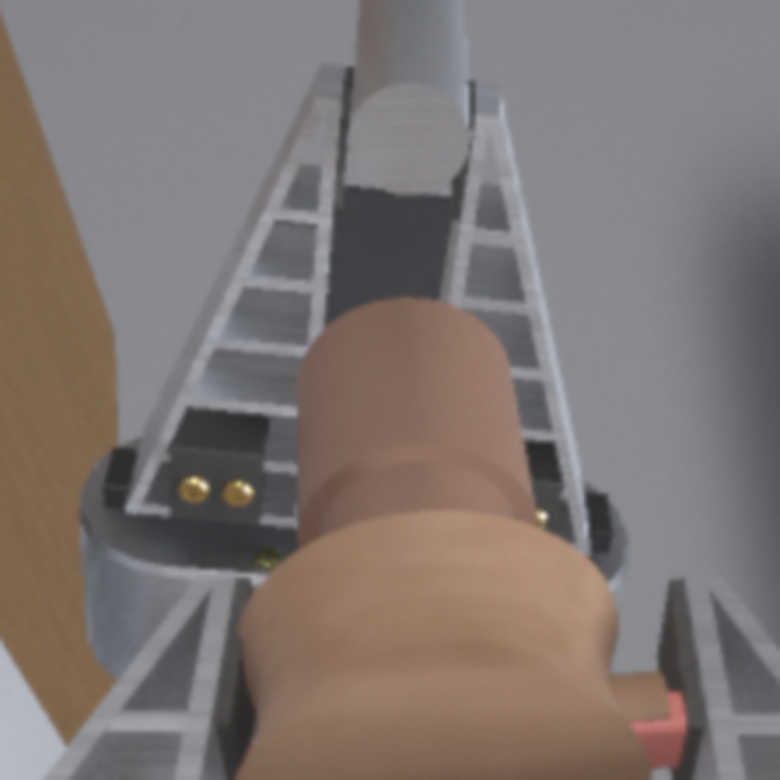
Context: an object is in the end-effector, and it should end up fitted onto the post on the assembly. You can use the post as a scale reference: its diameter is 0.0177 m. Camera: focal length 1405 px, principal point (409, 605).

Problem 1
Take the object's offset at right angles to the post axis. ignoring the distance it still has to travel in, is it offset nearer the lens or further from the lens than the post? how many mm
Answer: nearer the lens, 2.0 mm
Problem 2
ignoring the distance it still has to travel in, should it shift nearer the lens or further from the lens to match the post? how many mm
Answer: further from the lens, 2.0 mm
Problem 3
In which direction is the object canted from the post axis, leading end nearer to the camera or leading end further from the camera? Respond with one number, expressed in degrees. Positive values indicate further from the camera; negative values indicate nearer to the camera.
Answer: 0.1
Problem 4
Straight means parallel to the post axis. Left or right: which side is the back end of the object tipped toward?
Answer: Right
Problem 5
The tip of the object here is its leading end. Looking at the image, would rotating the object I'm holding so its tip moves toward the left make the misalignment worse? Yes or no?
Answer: Yes
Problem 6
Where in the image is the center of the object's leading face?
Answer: (403, 386)
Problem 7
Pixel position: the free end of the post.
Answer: (409, 141)
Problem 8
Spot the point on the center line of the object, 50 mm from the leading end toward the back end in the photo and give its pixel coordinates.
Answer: (435, 726)
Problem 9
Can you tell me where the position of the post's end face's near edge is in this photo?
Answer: (410, 83)
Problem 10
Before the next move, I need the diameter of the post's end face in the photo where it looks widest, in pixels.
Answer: 121 px
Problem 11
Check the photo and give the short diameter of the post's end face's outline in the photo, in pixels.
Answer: 110 px
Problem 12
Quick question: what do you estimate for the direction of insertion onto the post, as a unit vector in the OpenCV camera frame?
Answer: [0.01, -0.74, 0.67]
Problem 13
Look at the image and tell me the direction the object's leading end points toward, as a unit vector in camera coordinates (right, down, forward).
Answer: [-0.06, -0.74, 0.67]
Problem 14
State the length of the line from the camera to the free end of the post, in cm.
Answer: 21.6 cm
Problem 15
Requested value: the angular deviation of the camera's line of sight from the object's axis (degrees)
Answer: 39.0°
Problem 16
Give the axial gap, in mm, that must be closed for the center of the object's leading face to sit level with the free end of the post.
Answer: 58.8 mm
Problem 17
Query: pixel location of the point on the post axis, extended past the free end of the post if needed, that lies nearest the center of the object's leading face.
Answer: (404, 399)
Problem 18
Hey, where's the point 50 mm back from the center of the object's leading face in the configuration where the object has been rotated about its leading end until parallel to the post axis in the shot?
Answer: (397, 727)
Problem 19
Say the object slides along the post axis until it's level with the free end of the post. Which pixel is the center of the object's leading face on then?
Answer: (408, 128)
